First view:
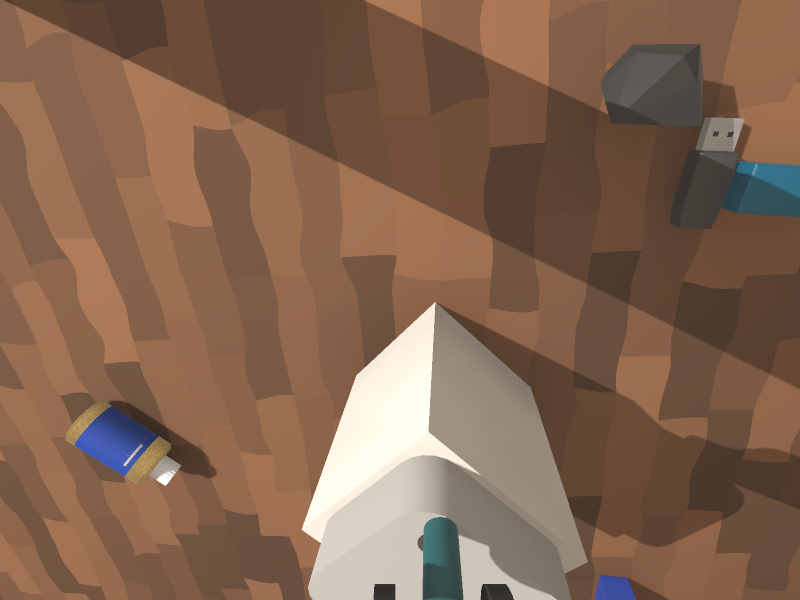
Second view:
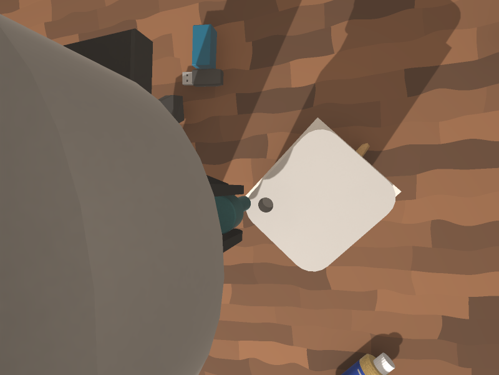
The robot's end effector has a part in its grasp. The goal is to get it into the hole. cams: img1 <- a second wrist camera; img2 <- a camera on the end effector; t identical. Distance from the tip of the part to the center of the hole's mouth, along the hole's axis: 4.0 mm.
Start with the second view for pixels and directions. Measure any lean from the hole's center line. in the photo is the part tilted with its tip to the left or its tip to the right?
right

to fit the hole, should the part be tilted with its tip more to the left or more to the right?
left

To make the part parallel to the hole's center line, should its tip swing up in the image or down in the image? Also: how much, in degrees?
up, 2 degrees

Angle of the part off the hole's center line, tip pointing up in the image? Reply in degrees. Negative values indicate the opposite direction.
-2

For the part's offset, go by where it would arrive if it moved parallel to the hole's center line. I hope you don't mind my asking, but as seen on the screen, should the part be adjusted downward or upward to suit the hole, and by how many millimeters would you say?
Downward, 1.4 mm

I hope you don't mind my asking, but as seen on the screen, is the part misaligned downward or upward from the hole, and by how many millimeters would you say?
Upward, 1.4 mm
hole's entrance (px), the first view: (433, 544)
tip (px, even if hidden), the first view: (440, 528)
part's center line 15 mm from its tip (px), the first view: (442, 586)
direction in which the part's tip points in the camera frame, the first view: [0.09, -0.28, 0.96]
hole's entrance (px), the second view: (265, 205)
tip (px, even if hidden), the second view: (244, 203)
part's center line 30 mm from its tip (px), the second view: (220, 213)
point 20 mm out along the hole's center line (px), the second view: (259, 213)
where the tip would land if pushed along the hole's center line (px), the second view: (246, 201)
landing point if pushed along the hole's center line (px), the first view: (440, 514)
